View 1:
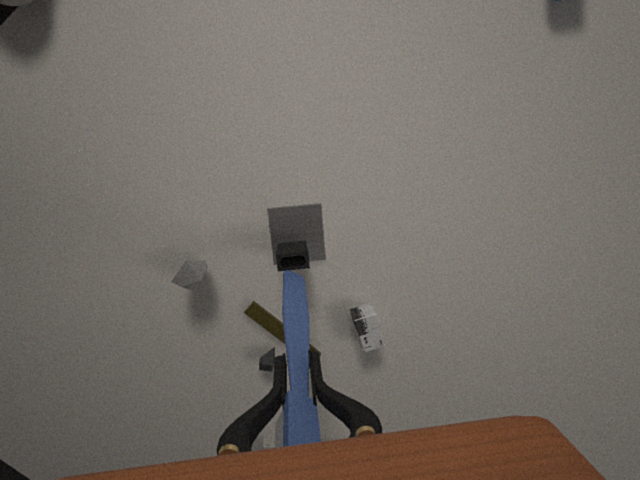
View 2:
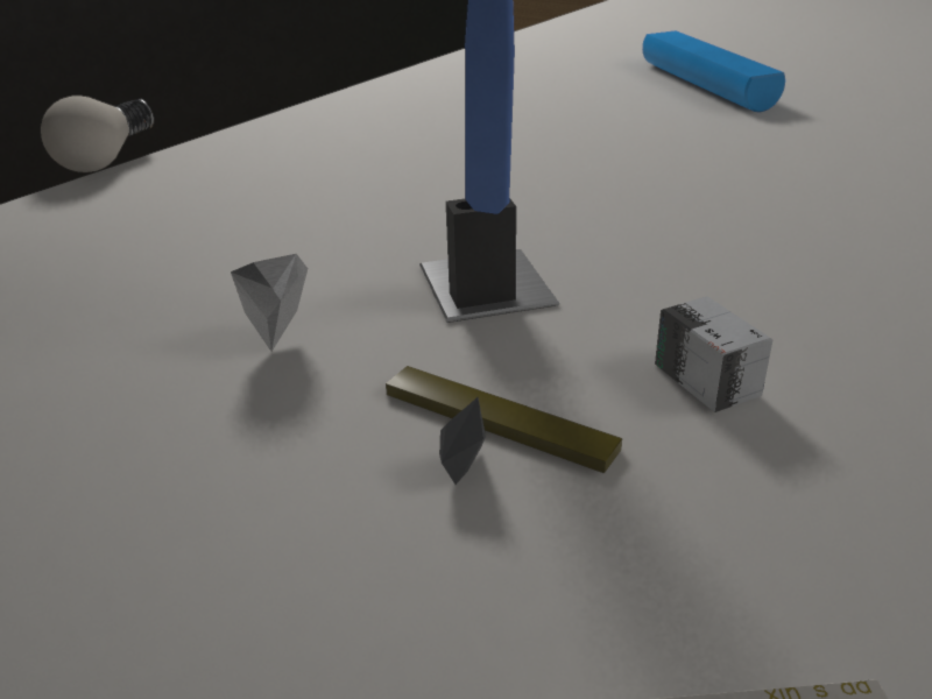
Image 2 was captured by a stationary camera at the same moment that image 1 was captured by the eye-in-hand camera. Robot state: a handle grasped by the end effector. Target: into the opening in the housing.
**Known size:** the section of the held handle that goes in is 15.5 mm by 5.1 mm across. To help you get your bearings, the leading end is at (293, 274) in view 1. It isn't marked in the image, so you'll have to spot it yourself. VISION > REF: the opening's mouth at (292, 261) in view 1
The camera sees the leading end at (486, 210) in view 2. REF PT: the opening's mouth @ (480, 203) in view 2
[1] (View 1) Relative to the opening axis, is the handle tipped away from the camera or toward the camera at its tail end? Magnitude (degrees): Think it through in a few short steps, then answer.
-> Leading end at (293, 274)
50 mm back along its center line: (295, 311)
If it were straight, that would be at (294, 303)
The difference has a component of 8.6 px away from the camera
At about 1.74 px/mm, that's 8.6 / 1.74 = 4.9 mm
Its tail end leans asin(4.9 / 50) = 6° that way, so its leading end points toward the camera
So: 6° away

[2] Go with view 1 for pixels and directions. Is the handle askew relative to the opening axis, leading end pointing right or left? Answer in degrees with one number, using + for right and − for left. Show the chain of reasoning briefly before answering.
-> Leading end at (293, 274)
50 mm back along its center line: (295, 311)
If it were straight, that would be at (294, 303)
The difference has a component of 0.9 px right
At about 1.86 px/mm, that's 0.9 / 1.86 = 0.5 mm
Its tail end leans asin(0.5 / 50) = 1° that way, so its leading end points left
So: -1

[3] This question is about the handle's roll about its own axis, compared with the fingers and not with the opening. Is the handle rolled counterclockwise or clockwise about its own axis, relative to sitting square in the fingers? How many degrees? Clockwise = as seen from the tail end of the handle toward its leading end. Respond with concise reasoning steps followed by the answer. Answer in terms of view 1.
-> Across its leading end, its midline runs from (287, 271) to (299, 277)
Square in the fingers, that would run from (287, 275) to (300, 273)
So it's rolled about 31° clockwise
So: 31° clockwise

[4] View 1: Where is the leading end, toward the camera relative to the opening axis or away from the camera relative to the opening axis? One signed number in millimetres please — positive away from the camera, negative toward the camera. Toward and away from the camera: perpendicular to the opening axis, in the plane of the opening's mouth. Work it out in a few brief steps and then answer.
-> View 1: leading end at (293, 274), opening at (292, 261)
View 2: leading end at (486, 210), opening at (480, 203)
Let g be the gap along the axis, d the offset away from view 1's camera, and s the offset to the right in view 1
s ≈ 0.4 mm
In view 1 it looks 9.0 mm out along the axis: 0.27 g + 0.96 d = 9.0
In view 2 it looks -2.3 mm out along the axis: 0.92 g - 0.39 d + 0.07 s = -2.3
Solving: g = 1.3 mm, d = 9.0 mm
So: 9.0

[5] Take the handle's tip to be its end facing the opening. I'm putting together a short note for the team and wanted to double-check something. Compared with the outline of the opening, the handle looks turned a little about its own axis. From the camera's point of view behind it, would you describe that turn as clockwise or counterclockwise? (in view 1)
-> Clockwise
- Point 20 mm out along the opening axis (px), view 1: (293, 270)
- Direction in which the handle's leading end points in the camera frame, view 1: [-0.08, -0.29, 0.95]
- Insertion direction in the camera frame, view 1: [-0.07, -0.20, 0.98]
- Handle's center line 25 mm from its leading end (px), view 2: (488, 141)
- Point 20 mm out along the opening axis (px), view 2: (479, 148)
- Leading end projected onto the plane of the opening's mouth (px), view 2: (486, 213)
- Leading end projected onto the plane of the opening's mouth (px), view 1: (293, 273)

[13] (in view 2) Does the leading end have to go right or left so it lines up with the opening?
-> Left
